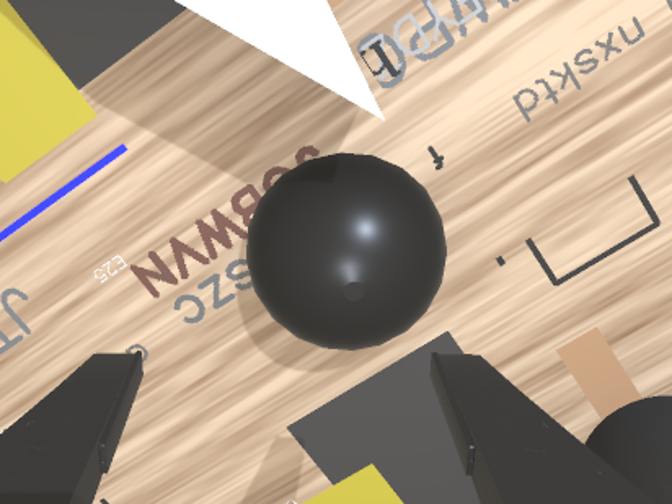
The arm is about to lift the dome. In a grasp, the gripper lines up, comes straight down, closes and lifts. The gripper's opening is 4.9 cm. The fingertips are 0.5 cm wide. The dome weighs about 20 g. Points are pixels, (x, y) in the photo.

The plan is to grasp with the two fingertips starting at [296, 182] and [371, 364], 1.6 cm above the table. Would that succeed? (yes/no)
no
